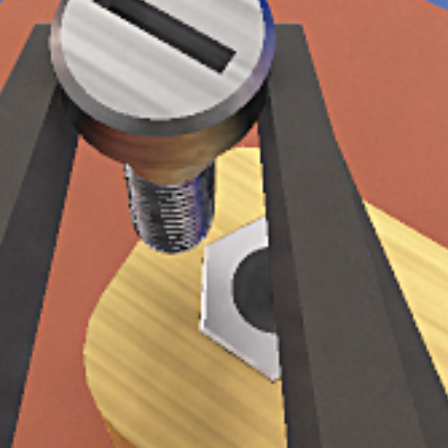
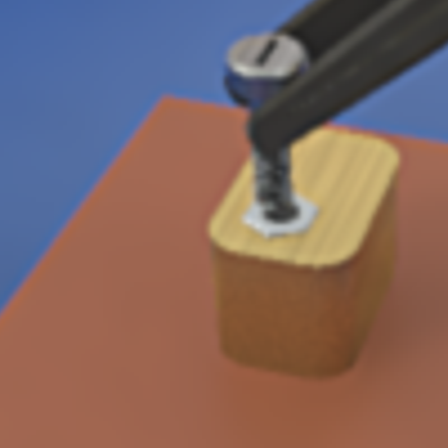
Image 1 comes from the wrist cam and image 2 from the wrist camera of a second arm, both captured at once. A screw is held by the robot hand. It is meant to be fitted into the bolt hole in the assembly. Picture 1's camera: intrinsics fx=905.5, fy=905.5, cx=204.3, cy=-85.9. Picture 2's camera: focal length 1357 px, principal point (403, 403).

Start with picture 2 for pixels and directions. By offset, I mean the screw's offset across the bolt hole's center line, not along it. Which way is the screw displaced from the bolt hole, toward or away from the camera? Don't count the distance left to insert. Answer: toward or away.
toward
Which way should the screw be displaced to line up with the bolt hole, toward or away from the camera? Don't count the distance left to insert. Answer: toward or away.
away
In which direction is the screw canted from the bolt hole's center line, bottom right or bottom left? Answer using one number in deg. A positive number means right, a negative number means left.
0
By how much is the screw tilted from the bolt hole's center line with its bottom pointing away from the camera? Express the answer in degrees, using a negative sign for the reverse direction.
0
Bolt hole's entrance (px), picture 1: (273, 288)
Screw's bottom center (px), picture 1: (172, 214)
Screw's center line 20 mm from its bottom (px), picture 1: (167, 117)
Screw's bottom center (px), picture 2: (273, 200)
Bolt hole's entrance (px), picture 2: (280, 211)
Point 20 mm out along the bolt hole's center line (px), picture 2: (277, 131)
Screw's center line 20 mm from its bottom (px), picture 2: (269, 114)
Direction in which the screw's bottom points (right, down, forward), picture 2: [-0.03, 0.73, 0.69]
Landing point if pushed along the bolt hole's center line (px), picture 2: (275, 242)
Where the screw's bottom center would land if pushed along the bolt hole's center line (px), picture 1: (175, 252)
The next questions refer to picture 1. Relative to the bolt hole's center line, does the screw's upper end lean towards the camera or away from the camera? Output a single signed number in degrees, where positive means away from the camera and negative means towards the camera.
0
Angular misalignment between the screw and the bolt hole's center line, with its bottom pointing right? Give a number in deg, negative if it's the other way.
0
